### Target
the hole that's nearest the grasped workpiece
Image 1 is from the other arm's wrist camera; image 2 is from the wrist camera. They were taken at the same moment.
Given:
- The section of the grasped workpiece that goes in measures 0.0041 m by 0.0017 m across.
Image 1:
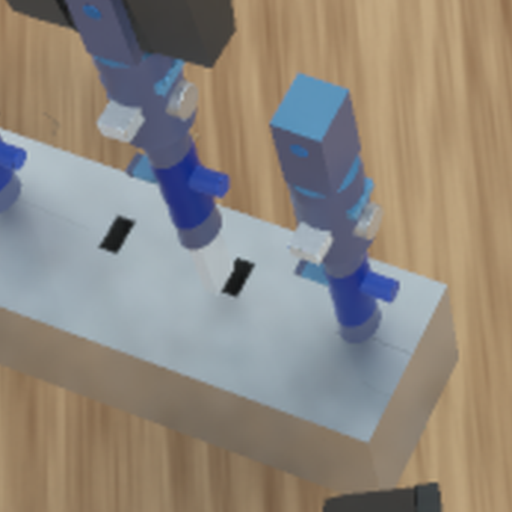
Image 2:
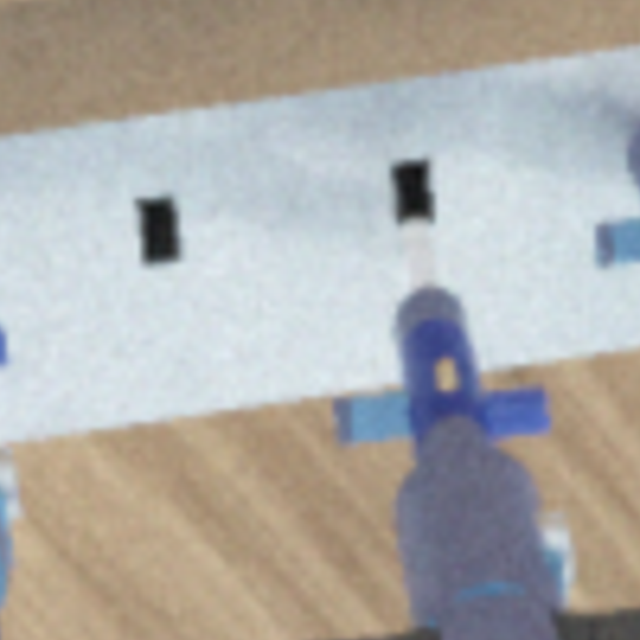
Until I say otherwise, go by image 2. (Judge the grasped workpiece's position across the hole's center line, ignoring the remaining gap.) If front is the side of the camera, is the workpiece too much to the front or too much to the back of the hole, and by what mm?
Too much to the back, 2.1 mm.

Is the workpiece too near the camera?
No

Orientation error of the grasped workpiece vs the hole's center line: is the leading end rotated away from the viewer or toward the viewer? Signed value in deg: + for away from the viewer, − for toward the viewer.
+4

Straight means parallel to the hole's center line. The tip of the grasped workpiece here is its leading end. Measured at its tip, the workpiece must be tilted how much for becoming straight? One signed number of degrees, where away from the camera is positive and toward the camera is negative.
-4°
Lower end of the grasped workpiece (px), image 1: (220, 279)
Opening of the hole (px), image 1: (237, 277)
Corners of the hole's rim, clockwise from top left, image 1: (237, 258), (253, 264), (236, 296), (220, 290)
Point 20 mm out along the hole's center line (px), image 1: (208, 187)
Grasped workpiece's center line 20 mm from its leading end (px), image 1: (181, 178)
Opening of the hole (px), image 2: (413, 194)
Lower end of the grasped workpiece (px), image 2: (414, 249)
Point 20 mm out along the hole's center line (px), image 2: (474, 360)
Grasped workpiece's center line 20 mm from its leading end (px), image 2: (446, 411)
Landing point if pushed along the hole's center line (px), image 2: (407, 227)
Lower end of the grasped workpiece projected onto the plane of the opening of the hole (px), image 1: (223, 291)
